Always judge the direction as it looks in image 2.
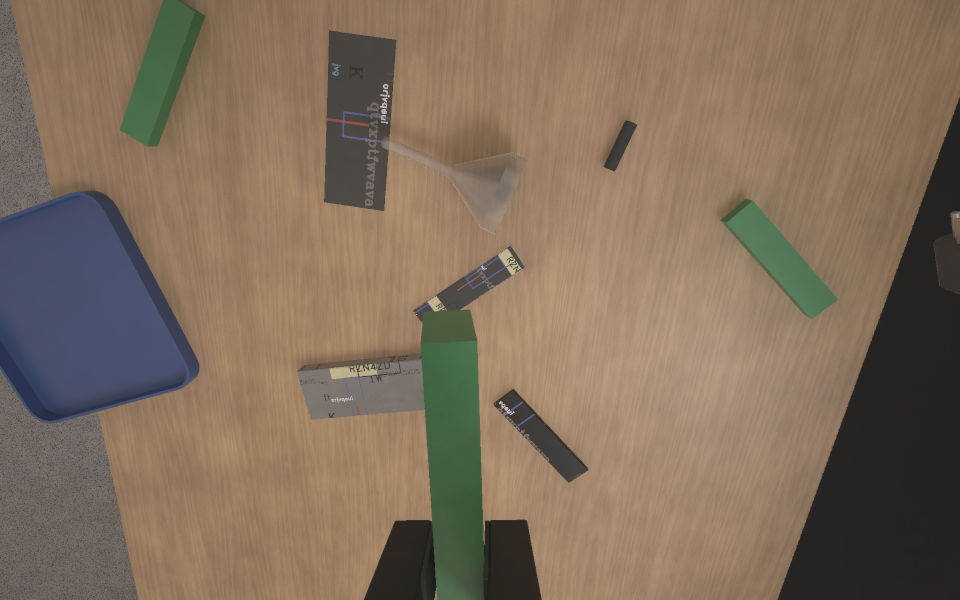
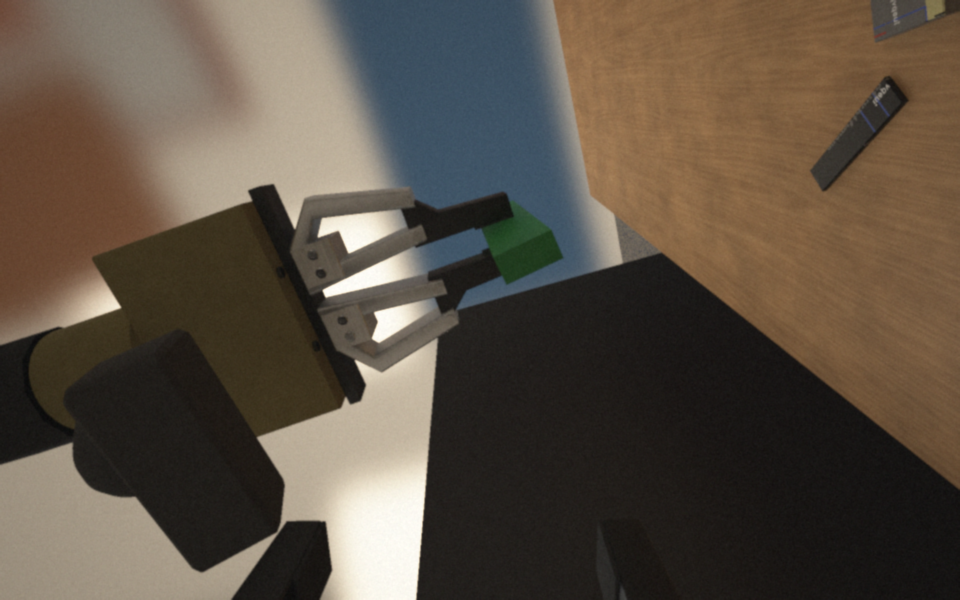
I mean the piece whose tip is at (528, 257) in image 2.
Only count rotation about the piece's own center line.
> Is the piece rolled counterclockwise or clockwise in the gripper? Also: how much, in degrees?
Counterclockwise, 6.9°
